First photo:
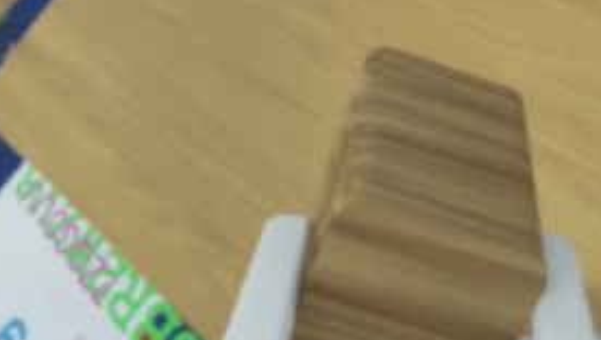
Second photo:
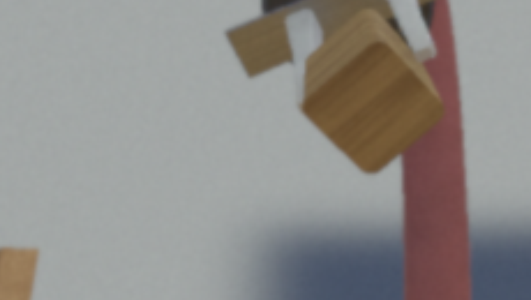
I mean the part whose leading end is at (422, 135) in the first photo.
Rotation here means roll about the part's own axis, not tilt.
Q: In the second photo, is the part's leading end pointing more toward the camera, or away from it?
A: Toward
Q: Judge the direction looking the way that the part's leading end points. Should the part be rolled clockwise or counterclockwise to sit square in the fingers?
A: Counterclockwise
